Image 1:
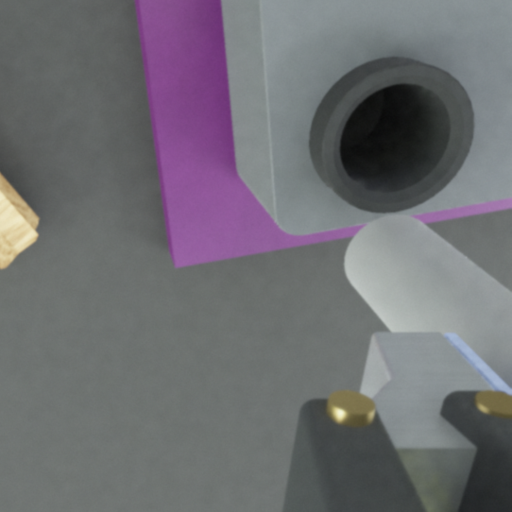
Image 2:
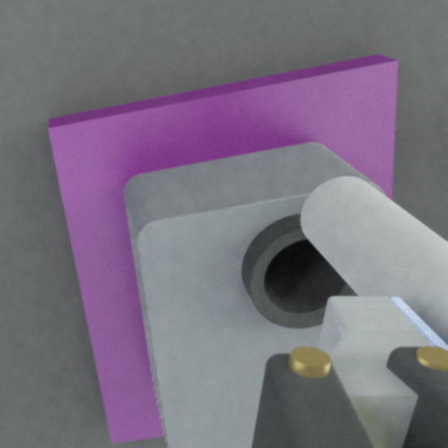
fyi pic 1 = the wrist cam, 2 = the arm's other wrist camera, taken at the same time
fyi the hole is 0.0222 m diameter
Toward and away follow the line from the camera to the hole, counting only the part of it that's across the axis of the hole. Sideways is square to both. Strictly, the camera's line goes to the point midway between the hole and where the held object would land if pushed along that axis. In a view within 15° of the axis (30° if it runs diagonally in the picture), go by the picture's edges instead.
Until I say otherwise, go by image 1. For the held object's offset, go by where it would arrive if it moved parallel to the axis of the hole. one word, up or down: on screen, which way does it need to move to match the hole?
up
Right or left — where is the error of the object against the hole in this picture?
Left
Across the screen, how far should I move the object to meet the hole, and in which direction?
1 mm to the right
